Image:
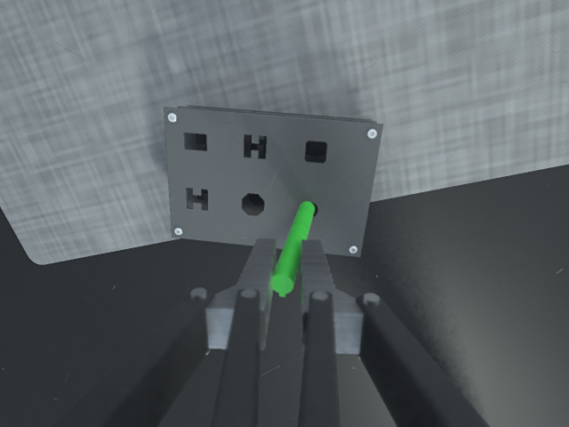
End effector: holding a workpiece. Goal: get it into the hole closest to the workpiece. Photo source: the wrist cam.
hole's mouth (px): [309, 210]
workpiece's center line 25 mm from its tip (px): [300, 227]
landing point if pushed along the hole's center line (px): [307, 207]
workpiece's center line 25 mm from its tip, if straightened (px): [305, 224]
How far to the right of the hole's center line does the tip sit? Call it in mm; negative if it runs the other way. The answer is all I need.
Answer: -1.8
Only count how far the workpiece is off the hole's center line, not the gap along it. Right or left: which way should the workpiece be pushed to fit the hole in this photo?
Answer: It should be pushed to the right.
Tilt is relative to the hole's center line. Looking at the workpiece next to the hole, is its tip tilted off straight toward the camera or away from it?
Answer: Its tip is tilted off toward the camera.
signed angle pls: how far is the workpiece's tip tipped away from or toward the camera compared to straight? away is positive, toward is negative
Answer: -5°
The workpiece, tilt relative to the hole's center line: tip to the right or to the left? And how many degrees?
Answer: 6° right
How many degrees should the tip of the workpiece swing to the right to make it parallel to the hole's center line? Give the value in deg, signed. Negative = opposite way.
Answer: -6
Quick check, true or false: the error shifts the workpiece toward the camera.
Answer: True
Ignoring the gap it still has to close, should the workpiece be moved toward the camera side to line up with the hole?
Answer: No
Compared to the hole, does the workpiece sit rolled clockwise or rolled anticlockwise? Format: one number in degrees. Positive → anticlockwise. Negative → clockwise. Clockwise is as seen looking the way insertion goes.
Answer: +4
